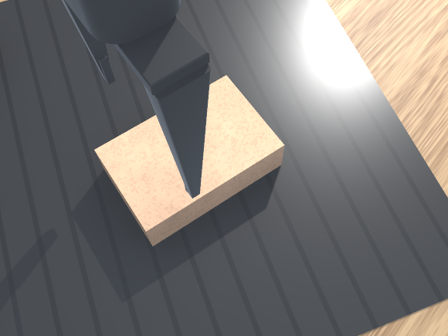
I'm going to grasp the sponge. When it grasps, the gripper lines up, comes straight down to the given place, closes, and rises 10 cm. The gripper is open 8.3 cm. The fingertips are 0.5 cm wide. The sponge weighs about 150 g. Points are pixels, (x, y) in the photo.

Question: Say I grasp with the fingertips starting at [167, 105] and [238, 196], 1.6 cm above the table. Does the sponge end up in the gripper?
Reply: Yes.
